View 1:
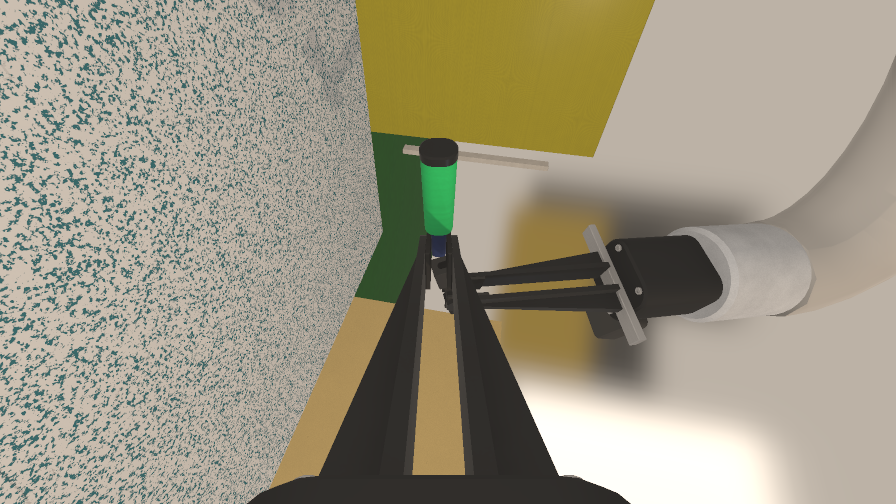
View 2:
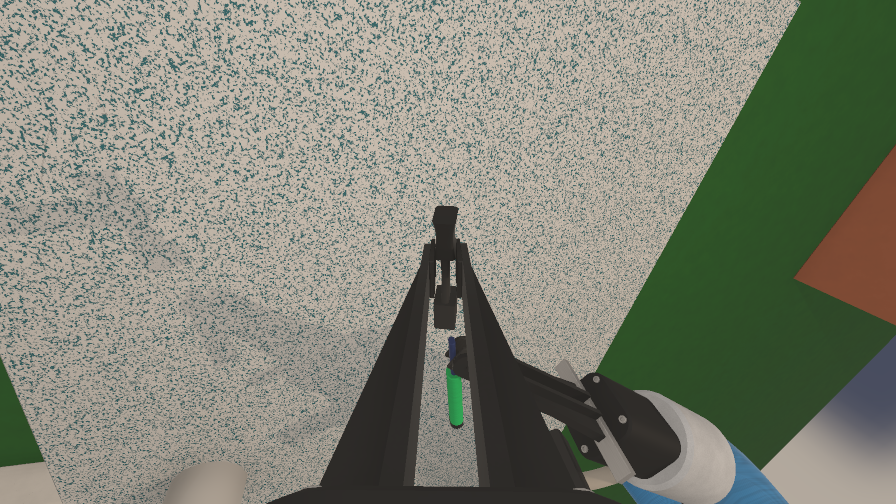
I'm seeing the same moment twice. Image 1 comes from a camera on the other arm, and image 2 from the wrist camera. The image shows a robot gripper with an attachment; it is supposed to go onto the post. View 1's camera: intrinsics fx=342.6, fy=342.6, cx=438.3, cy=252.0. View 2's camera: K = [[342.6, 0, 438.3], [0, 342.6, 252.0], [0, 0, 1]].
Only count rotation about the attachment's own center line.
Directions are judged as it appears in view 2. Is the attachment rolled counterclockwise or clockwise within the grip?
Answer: clockwise
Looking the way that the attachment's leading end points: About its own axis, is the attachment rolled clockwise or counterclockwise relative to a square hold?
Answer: clockwise
